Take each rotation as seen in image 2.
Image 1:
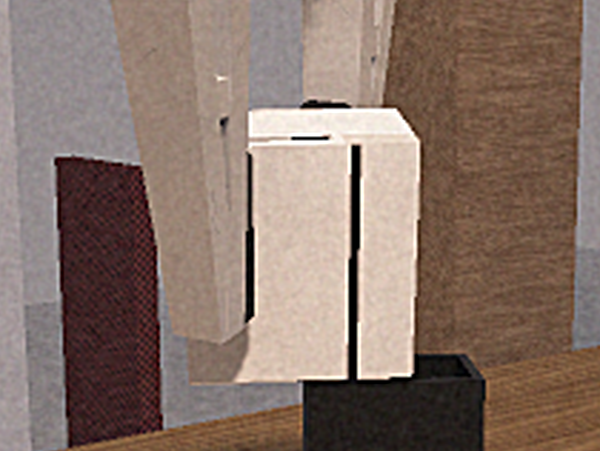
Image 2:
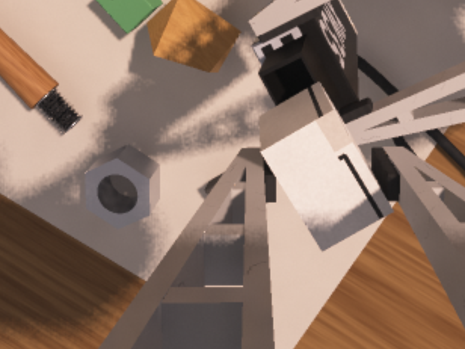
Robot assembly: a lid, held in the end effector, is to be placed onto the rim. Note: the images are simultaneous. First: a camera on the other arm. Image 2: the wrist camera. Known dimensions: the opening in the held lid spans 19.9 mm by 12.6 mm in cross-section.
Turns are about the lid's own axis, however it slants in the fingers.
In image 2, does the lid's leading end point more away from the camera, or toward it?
Away

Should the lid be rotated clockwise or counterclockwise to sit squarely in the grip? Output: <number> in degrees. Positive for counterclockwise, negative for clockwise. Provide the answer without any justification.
-30.4

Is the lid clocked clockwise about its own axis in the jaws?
No
